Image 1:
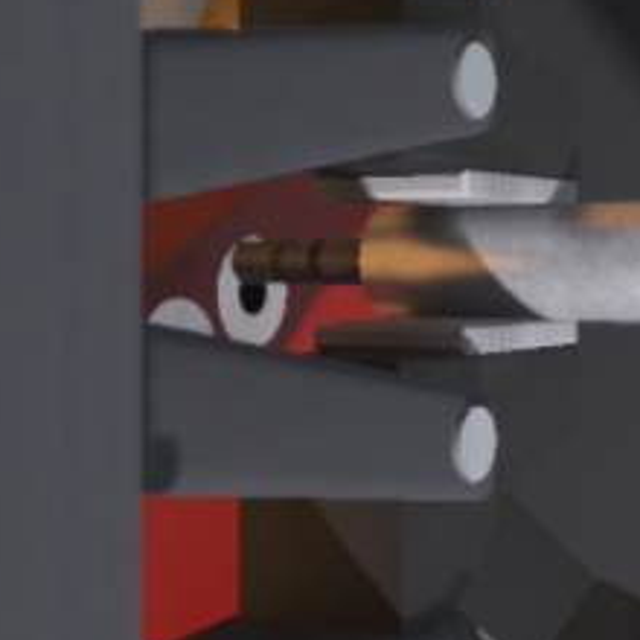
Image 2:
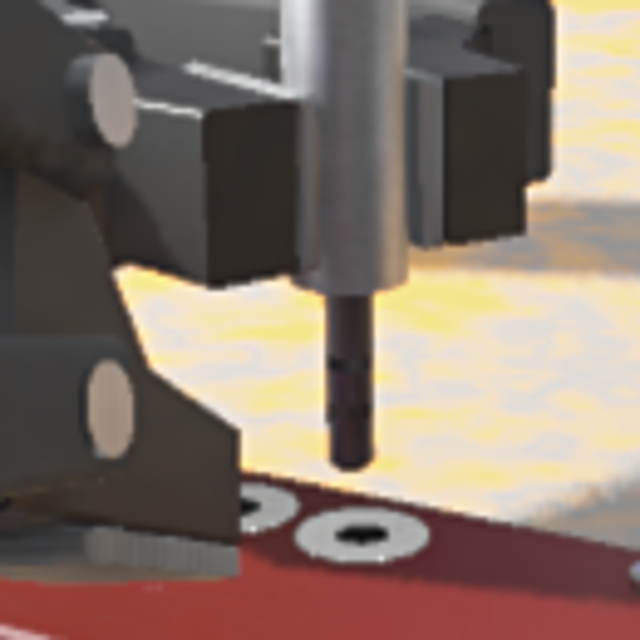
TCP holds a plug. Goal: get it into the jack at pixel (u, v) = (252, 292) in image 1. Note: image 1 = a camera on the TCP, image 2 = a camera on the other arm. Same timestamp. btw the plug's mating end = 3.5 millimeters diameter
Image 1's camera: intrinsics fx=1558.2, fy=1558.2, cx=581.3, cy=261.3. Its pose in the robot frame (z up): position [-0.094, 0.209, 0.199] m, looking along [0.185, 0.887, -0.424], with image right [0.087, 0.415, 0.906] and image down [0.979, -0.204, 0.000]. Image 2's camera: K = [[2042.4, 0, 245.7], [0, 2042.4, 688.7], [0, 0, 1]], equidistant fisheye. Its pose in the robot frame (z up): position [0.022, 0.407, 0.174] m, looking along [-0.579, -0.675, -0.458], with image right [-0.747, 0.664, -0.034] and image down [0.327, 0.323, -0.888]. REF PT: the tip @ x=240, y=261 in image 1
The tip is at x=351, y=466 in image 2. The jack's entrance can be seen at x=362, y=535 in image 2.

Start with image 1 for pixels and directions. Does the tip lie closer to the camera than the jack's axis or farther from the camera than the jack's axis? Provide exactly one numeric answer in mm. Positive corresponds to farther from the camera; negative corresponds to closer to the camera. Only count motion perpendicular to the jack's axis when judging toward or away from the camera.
-5.4
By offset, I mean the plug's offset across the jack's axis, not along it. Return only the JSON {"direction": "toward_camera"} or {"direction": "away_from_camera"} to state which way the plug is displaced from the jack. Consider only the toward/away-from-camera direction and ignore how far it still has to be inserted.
{"direction": "toward_camera"}
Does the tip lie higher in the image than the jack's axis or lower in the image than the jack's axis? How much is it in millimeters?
Higher, 2.5 mm
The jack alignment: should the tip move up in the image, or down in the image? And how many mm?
Down, 2.5 mm
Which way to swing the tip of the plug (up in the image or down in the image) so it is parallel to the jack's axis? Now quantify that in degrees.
0 degrees
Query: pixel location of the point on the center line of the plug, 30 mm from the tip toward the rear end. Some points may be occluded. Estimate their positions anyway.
x=581, y=261
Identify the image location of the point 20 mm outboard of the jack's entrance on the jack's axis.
x=461, y=294
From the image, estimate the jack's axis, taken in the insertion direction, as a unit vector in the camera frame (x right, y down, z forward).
[-0.91, 0.00, 0.42]
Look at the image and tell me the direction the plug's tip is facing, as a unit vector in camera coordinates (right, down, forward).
[-0.91, 0.00, 0.42]
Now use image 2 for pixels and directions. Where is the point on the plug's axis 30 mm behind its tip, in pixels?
x=343, y=53
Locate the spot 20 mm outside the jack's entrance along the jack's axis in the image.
x=358, y=258
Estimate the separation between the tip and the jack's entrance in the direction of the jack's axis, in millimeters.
2.9 mm
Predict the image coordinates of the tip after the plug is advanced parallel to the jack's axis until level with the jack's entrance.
x=351, y=503
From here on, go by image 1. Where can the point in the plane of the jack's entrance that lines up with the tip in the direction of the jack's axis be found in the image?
x=211, y=261
